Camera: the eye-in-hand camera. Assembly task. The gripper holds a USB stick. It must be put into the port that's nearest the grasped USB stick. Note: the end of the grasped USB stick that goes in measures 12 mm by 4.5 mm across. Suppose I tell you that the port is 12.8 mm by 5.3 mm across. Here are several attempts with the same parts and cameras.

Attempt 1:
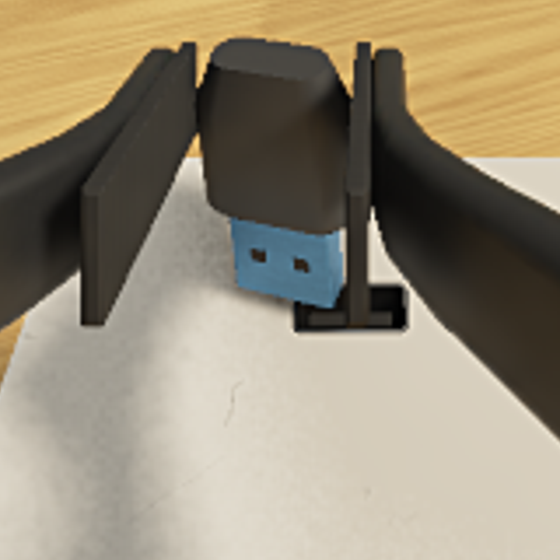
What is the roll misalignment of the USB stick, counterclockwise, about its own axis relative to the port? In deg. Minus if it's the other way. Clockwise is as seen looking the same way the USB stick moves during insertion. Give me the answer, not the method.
-16.7

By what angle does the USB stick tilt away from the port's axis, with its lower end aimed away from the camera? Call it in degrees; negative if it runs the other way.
-7.7

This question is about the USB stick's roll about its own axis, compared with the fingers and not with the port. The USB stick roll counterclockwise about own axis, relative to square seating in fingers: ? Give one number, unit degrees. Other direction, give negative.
-16.9

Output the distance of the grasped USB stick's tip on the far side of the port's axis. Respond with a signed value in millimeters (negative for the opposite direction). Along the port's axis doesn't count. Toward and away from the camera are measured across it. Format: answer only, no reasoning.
1.9
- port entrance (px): (351, 307)
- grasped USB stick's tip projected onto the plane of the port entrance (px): (291, 297)
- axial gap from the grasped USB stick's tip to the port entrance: 2.5 mm

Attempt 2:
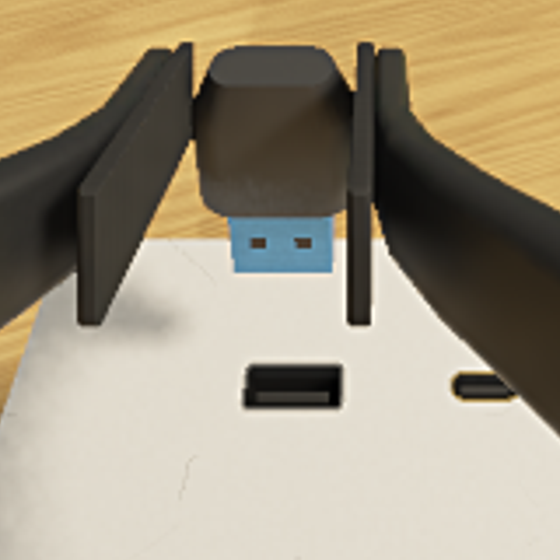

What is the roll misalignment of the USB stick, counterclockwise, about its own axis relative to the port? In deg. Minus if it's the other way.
0.0

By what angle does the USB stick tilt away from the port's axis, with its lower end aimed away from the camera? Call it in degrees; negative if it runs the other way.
0.0

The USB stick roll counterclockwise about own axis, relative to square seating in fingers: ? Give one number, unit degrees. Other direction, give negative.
0.0

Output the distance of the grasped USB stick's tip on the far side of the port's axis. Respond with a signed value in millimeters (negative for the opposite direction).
0.0
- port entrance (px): (293, 386)
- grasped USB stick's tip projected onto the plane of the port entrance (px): (293, 386)
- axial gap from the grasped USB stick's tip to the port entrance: 26.4 mm

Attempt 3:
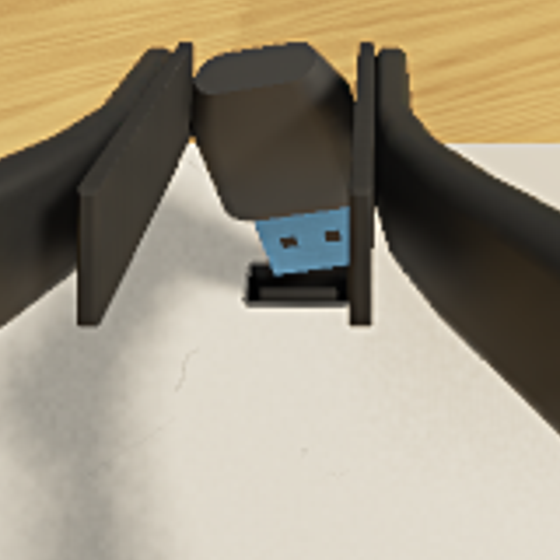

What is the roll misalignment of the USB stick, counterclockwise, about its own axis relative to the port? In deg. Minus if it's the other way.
0.0

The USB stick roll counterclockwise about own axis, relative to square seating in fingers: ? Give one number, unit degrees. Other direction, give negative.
0.1

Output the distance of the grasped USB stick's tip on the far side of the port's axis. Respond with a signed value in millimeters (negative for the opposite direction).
-1.1
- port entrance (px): (298, 283)
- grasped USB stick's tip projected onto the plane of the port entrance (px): (324, 288)
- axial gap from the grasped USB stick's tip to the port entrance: 6.9 mm

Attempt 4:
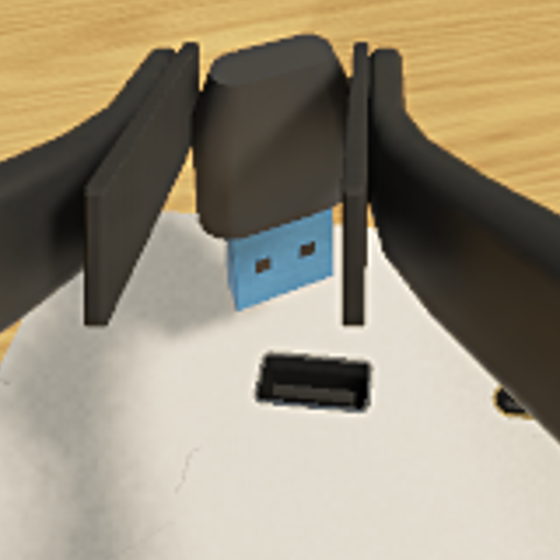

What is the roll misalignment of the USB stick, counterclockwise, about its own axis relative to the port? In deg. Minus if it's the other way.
29.1

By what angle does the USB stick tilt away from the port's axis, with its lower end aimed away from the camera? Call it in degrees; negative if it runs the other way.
-4.0

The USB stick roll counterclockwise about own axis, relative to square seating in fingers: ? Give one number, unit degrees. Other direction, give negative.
23.8

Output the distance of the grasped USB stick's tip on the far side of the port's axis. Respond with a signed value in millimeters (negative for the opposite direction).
5.1
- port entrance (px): (314, 381)
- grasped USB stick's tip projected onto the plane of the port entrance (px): (284, 343)
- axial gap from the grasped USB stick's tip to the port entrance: 11.1 mm
